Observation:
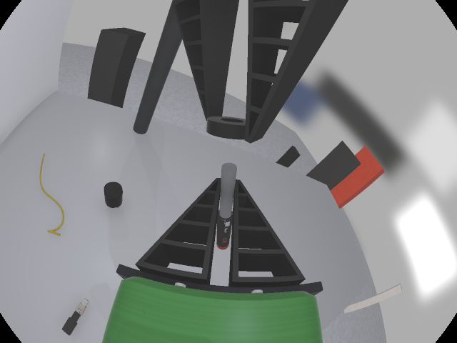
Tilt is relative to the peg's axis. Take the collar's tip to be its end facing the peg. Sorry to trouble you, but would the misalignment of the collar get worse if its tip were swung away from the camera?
No
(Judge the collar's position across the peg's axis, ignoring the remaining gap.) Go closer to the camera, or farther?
Closer.
